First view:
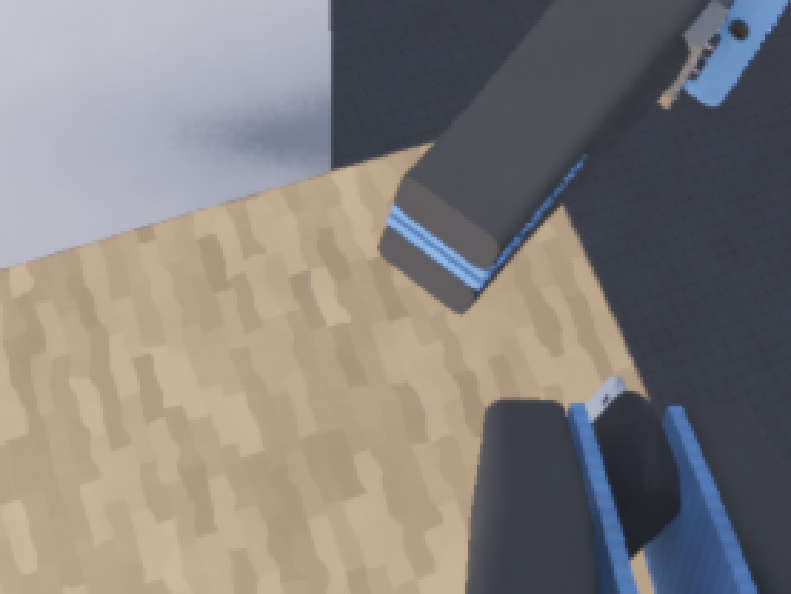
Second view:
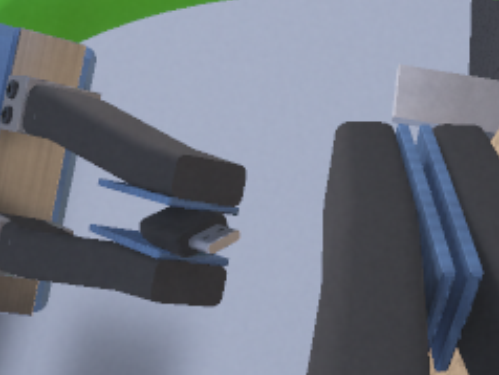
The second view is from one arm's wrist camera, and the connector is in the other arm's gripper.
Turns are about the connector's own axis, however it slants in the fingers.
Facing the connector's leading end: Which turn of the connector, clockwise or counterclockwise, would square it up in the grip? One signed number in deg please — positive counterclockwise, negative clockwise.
-31
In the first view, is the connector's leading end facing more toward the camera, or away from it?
Away
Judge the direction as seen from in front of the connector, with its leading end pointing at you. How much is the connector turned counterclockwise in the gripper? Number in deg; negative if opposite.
31
